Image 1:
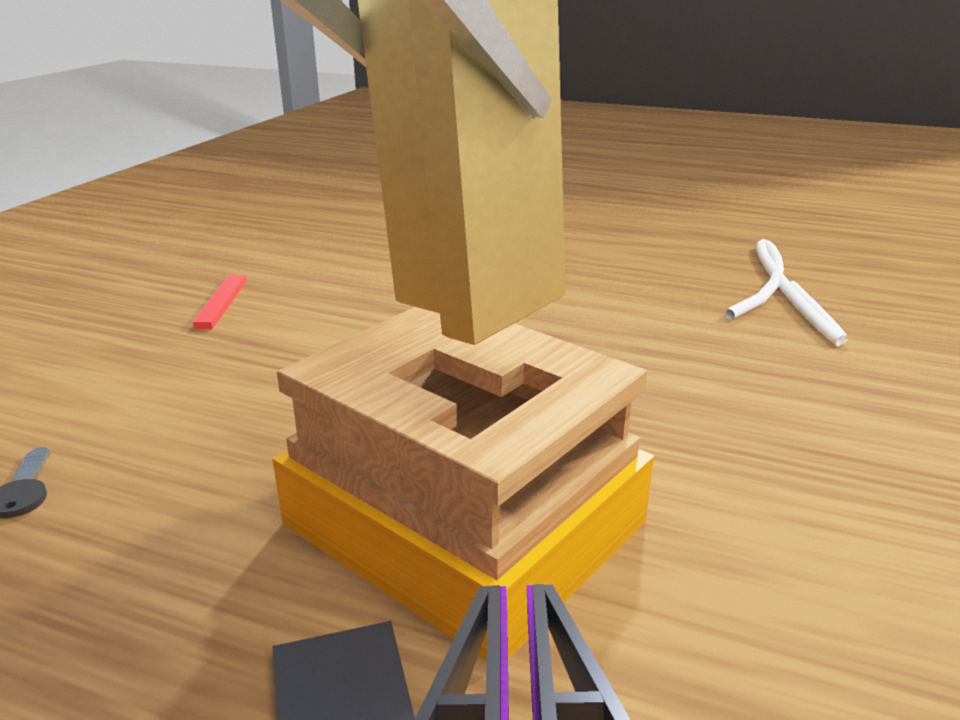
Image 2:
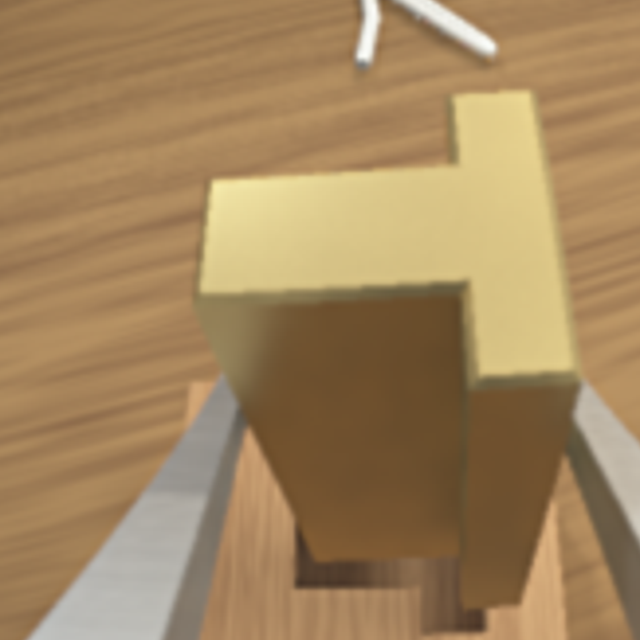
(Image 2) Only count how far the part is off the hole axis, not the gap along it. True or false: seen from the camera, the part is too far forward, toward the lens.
True

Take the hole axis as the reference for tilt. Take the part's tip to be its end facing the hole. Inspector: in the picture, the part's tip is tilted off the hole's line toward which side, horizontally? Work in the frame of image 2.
Right

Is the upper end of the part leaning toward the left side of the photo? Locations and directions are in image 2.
Yes

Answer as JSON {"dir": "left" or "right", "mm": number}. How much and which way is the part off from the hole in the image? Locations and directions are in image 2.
{"dir": "right", "mm": 4.9}

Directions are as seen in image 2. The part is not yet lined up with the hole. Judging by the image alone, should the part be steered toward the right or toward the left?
Toward the left
